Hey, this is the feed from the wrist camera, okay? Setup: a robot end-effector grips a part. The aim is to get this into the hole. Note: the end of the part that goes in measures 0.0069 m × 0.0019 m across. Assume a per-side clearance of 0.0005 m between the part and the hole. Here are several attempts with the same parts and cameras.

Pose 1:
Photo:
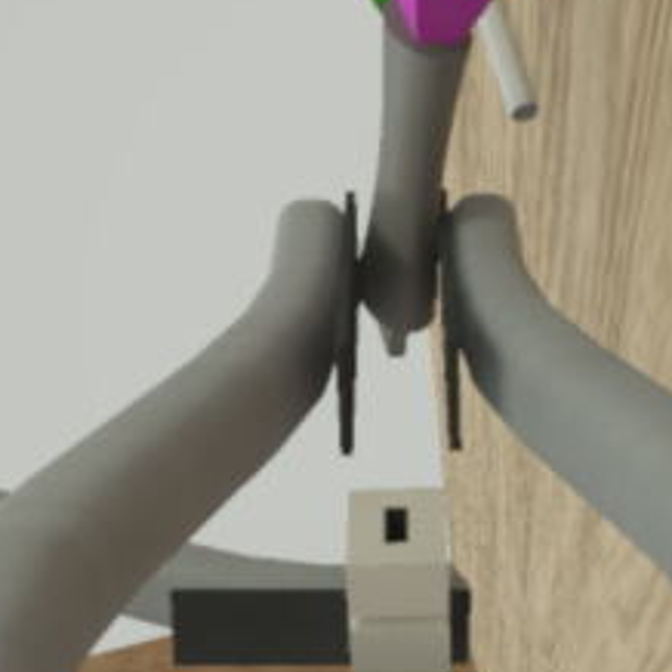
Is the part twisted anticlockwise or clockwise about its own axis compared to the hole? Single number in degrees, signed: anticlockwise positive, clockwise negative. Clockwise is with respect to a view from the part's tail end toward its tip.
12

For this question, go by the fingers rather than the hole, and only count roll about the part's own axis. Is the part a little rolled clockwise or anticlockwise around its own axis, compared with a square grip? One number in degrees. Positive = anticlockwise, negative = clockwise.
11

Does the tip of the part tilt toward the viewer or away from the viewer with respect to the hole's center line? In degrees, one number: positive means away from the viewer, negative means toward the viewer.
9

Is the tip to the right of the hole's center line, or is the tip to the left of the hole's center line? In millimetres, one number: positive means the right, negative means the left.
0.2

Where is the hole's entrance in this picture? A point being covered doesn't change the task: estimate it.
[396, 524]

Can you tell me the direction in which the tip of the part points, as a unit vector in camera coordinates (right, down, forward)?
[-0.12, 0.82, 0.55]

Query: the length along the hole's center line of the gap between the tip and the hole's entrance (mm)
26.7 mm

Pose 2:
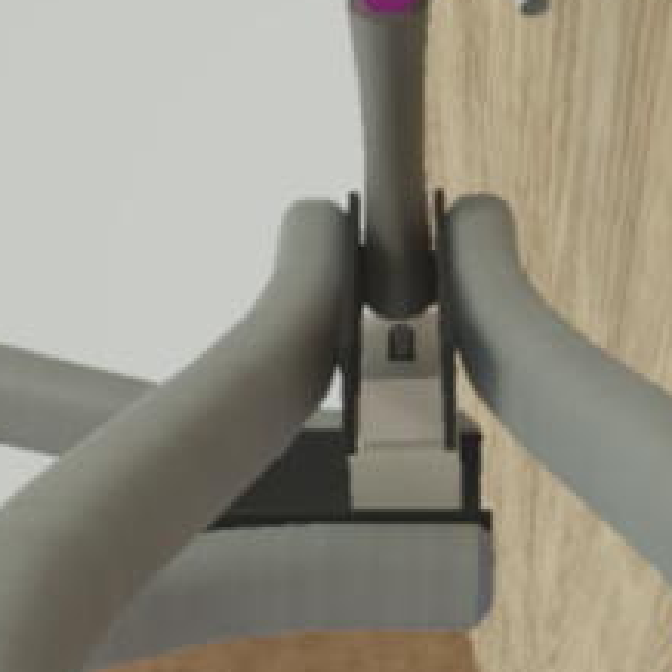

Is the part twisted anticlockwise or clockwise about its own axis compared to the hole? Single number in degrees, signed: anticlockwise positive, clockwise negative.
0

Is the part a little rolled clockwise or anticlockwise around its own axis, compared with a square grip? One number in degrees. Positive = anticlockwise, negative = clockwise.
0

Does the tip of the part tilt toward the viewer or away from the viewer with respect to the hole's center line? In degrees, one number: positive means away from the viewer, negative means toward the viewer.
0

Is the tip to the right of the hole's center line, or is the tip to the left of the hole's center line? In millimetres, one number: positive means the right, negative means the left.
0.0

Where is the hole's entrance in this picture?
[401, 344]

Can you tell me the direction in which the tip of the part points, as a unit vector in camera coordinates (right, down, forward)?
[0.02, 0.91, 0.41]

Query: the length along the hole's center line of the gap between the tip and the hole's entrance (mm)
0.2 mm
